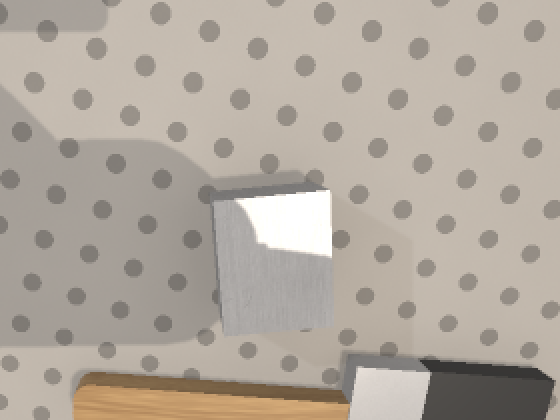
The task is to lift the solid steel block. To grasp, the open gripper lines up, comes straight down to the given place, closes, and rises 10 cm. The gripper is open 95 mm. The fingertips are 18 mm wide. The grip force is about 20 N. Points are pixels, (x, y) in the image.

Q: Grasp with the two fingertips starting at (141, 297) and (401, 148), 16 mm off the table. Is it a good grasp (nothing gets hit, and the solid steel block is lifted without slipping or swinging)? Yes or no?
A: Yes
